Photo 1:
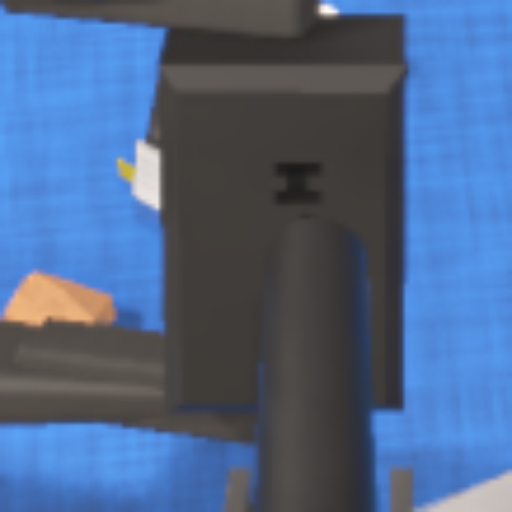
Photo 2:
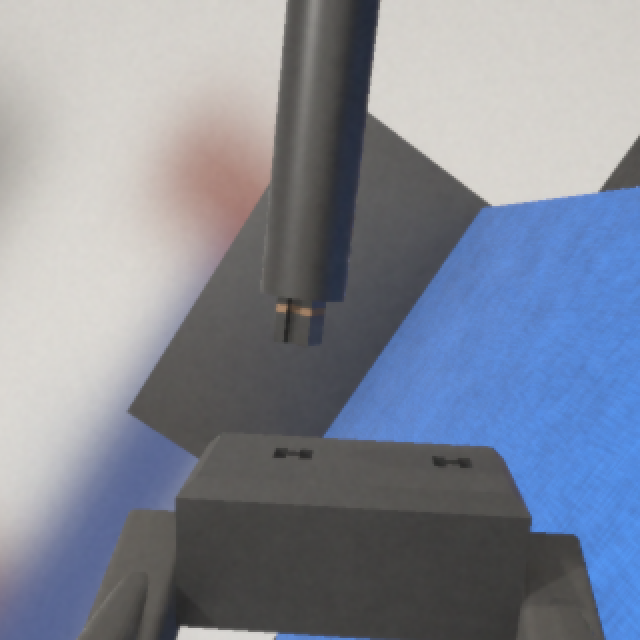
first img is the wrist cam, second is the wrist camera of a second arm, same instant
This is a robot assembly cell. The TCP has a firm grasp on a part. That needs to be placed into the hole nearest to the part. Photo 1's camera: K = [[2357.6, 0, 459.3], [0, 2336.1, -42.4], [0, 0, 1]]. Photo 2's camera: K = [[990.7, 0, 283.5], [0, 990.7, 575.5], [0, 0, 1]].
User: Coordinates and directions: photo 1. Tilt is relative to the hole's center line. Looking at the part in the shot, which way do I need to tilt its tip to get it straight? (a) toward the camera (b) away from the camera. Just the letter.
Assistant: b
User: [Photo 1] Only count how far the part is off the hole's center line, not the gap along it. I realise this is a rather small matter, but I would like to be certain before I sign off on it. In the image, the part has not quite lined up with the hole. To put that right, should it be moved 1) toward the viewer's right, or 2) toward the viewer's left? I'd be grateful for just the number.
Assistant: 2
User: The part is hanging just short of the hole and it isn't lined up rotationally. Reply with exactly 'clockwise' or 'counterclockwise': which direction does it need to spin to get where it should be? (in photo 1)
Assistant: counterclockwise
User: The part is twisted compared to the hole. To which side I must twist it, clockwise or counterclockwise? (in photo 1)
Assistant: Counterclockwise
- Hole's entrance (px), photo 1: [297, 183]
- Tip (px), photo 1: [314, 236]
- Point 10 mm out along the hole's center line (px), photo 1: [293, 229]
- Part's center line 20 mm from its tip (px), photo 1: [315, 359]
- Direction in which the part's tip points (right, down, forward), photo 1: [-0.06, -0.37, 0.93]
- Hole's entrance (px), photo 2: [293, 453]
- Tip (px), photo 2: [297, 343]
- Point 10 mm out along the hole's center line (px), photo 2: [296, 361]
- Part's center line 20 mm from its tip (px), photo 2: [318, 141]
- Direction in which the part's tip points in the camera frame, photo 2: [-0.10, 0.93, 0.35]
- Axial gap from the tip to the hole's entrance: 1.17 cm
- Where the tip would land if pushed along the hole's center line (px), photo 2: [293, 449]
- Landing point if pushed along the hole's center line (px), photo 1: [318, 182]
